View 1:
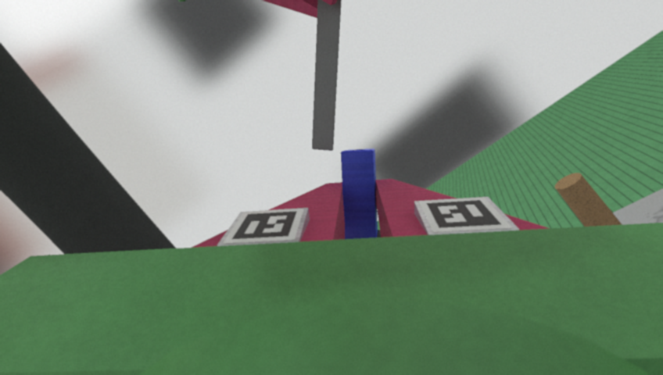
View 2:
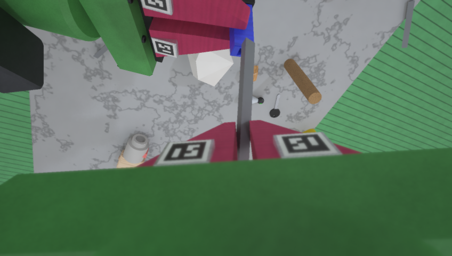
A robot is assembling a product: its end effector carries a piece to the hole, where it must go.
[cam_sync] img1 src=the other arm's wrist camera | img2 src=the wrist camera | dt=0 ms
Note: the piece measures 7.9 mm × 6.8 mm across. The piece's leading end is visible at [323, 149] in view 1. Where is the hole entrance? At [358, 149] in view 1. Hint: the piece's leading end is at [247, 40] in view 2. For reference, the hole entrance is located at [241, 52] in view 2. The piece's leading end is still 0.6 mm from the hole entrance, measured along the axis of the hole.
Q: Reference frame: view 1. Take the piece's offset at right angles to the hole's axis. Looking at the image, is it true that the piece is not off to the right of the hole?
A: Yes

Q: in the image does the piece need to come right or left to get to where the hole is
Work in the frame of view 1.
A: right

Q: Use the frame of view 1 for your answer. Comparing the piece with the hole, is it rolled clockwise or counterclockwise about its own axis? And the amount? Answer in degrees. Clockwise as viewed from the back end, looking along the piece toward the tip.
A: 1° clockwise

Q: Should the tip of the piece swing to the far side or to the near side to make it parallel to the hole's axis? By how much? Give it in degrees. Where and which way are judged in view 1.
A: 4° to the near side

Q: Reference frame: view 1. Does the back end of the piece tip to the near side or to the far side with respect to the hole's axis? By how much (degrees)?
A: 4° to the near side

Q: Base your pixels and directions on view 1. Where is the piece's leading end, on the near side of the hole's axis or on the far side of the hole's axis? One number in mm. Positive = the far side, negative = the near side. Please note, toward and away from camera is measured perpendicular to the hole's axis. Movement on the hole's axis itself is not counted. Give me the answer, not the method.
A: 1.4

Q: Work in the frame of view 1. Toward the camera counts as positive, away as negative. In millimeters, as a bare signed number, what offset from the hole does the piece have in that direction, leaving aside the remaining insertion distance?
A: -1.4
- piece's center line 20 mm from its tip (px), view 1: [326, 92]
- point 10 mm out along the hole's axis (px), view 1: [357, 121]
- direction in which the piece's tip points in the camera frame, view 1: [-0.05, 0.98, 0.21]
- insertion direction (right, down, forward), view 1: [0.05, 0.99, 0.14]
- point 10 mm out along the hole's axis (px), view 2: [242, 66]
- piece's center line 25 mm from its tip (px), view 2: [245, 83]
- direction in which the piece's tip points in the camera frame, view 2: [0.07, -0.99, 0.15]
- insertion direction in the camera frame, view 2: [-0.02, -0.97, 0.25]
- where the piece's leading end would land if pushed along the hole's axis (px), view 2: [247, 39]
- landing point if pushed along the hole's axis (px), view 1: [323, 151]
